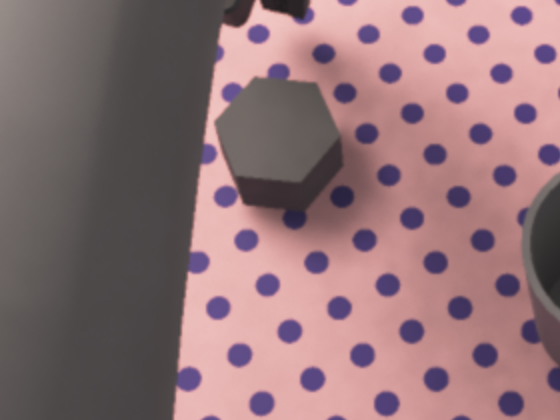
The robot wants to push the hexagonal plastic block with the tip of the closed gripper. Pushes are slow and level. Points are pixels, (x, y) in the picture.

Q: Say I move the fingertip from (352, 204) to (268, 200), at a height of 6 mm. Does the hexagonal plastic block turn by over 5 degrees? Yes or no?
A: Yes
